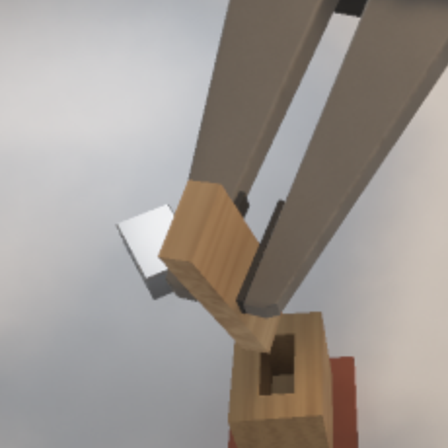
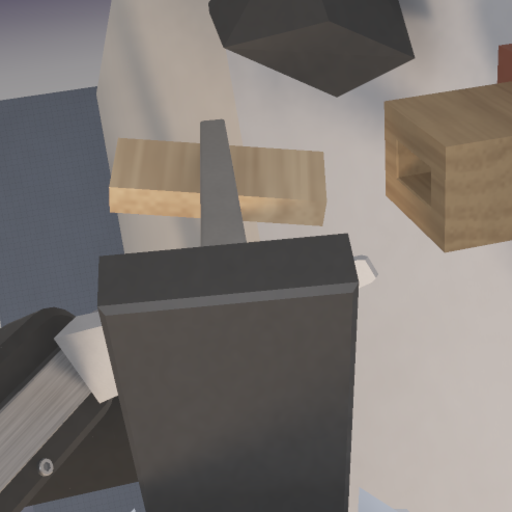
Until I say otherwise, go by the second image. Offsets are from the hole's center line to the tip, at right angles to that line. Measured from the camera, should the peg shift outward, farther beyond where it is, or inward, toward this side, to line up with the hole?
Inward
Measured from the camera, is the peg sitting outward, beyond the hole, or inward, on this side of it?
Outward
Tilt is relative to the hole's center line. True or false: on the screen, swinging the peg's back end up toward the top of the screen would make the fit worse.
True
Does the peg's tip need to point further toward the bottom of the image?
No
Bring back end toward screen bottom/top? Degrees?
Toward screen bottom, 13.4°
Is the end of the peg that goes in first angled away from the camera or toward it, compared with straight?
toward
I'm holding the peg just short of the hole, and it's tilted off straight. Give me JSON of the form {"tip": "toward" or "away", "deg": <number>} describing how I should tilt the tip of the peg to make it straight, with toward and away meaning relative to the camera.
{"tip": "away", "deg": 9.0}
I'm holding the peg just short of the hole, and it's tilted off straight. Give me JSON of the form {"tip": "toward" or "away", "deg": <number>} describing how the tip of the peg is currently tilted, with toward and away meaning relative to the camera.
{"tip": "toward", "deg": 9.0}
